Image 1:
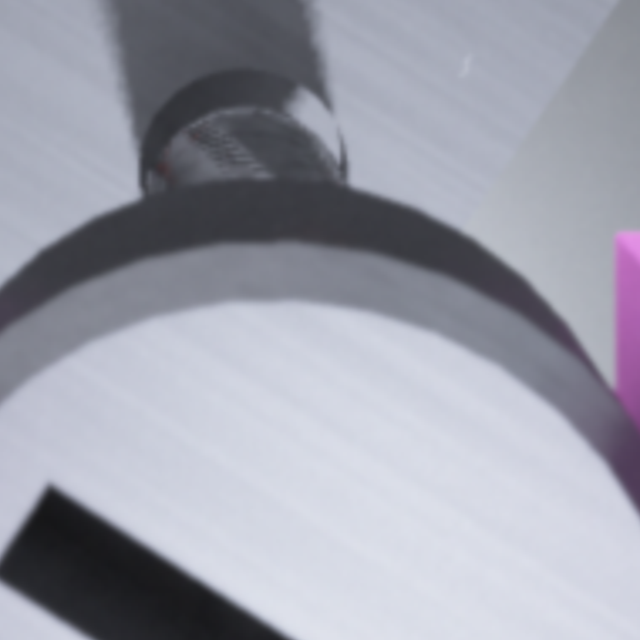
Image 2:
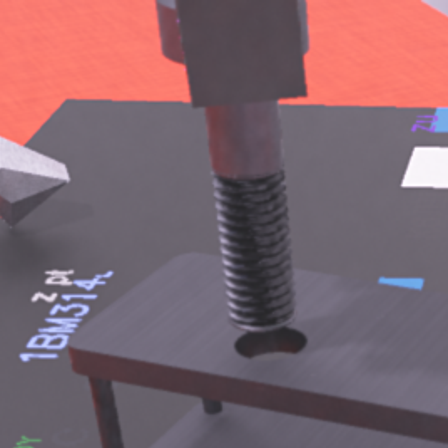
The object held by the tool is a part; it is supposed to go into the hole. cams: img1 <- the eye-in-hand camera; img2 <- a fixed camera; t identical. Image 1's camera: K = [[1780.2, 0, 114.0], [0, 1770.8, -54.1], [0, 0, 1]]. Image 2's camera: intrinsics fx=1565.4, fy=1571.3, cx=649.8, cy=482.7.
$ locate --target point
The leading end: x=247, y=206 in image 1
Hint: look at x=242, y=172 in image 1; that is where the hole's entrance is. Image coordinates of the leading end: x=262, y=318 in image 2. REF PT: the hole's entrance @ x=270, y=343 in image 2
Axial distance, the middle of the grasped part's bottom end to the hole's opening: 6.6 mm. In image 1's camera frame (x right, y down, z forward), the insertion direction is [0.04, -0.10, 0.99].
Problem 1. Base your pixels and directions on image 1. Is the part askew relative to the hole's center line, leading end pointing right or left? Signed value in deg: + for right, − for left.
1
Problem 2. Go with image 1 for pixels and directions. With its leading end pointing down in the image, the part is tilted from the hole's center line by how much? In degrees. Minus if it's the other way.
1
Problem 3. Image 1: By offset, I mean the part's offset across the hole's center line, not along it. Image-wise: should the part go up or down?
Up
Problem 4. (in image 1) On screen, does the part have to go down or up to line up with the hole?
Up
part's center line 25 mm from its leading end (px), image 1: x=252, y=296
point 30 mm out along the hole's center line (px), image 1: x=259, y=280
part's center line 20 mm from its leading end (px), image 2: x=254, y=236
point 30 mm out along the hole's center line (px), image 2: x=256, y=222
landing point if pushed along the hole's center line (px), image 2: x=265, y=343
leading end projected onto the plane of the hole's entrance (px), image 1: x=243, y=186
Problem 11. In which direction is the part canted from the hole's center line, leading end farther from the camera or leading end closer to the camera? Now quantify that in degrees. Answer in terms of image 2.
1 deg closer
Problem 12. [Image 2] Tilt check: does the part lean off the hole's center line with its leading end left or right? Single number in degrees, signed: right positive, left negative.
-1
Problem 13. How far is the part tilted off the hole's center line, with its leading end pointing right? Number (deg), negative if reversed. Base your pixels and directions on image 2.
-1
